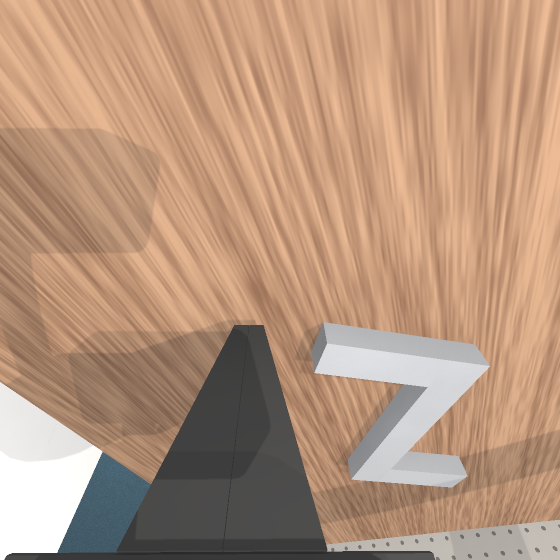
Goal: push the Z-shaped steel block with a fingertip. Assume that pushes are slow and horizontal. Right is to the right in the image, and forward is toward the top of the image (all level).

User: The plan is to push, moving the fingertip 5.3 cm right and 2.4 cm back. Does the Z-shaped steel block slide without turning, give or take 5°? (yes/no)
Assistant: no
